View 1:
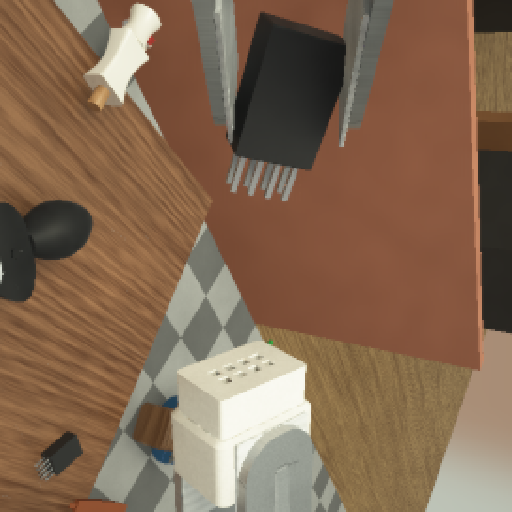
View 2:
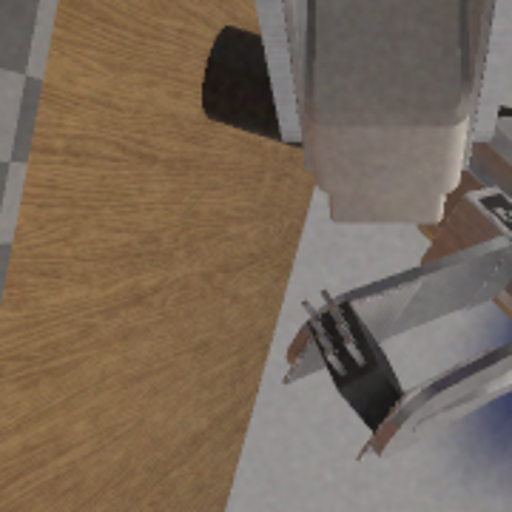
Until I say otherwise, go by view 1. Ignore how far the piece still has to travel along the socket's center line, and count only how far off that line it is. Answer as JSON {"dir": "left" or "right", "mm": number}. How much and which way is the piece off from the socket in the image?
{"dir": "right", "mm": 2.5}
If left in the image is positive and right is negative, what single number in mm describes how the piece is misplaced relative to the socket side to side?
-2.5 mm
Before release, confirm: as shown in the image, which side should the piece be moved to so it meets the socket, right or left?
Left
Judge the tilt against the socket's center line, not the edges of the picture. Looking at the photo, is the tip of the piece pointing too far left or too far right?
It's pointing too far left.
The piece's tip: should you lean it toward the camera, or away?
toward
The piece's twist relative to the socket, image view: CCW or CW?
CW
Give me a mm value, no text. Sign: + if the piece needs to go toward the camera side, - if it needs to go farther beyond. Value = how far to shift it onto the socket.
14.5
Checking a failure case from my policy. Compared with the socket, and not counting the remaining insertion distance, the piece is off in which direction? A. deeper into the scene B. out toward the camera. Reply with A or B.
A
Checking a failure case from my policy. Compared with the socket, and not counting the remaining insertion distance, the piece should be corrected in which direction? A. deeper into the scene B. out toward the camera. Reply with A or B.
B
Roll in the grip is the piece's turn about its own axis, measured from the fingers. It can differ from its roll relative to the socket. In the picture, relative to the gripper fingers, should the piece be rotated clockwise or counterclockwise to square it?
It should be rotated clockwise.
